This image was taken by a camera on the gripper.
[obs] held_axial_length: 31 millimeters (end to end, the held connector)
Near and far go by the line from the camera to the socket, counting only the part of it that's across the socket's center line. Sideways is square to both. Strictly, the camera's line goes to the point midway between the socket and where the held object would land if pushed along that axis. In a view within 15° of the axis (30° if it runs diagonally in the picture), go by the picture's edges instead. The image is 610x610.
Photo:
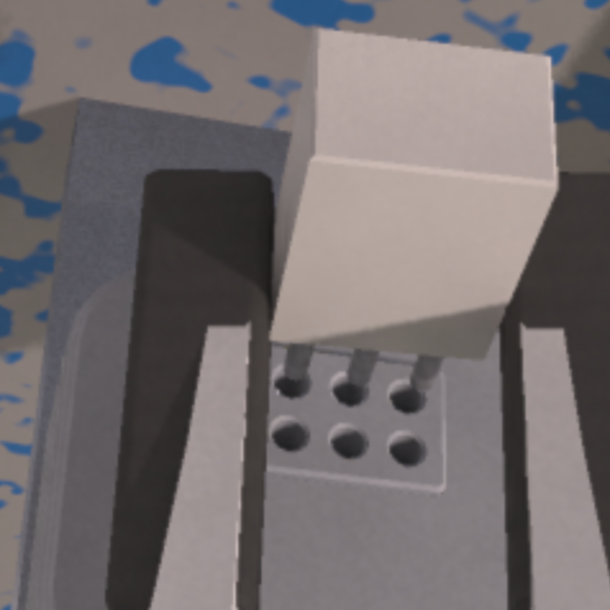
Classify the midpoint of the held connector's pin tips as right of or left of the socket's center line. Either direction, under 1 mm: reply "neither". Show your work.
Tip at [359, 347], socket at [348, 414]
Gap along the axis ≈ 10.0 mm
Pushed straight in, it lands at [330, 407]
Its miss has a component of 19.5 px left
Scale that way ≈ 11.8 px/mm
Offset = 19.5 / 11.8 = 1.7 mm
So: Left

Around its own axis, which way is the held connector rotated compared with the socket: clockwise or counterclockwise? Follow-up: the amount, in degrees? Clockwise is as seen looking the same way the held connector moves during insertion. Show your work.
Across its tip, its midline runs from [287, 341] to [430, 354]
Matched to the socket, that would run from [287, 341] to [430, 354]
So it's rolled about 0°
So: 0°

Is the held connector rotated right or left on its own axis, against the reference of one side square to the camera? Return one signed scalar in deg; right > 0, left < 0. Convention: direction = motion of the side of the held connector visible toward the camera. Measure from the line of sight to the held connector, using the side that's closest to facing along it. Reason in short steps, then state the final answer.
Across its tip, its midline runs from [287, 341] to [430, 354]
Square to the camera, that would run from [290, 326] to [428, 369]
So it's rolled about 14° right
So: 14

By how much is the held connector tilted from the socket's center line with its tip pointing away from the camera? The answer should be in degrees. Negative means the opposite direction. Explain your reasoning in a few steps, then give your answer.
If it were straight, the held connector would be seen about 34° from end-on
It's seen about 32° from end-on
Its tail end leans 34 - 32 = 2° toward the camera, so its tip points away from the camera
So: 2
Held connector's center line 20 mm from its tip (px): [404, 202]
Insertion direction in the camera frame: [-0.26, 0.52, 0.81]
